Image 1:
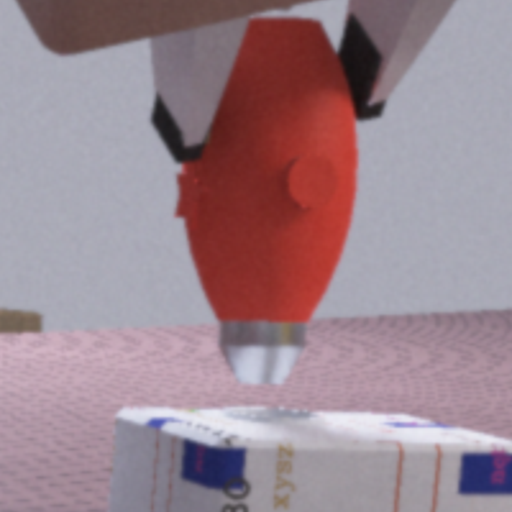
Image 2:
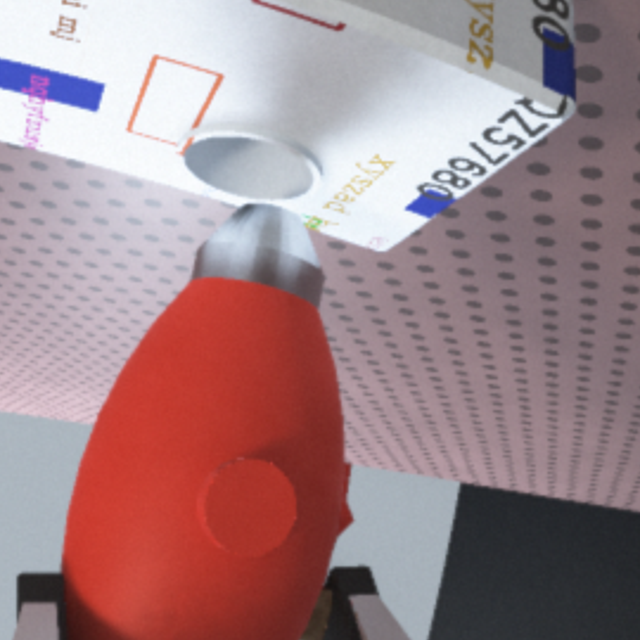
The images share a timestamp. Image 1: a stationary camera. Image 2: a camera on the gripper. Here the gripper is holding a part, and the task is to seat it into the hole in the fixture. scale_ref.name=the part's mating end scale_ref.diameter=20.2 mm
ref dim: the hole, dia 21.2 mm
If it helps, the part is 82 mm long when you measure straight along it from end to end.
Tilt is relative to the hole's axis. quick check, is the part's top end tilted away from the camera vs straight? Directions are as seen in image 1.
yes
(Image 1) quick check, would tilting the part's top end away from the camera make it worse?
yes
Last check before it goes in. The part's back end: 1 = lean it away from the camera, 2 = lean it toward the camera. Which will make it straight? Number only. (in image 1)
2
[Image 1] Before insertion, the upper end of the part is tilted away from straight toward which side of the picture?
Left
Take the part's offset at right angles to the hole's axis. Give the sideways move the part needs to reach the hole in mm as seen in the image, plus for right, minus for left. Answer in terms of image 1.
+3.9 mm
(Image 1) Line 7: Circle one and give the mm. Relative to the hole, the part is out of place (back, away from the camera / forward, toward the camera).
Forward, toward the camera, 2.8 mm
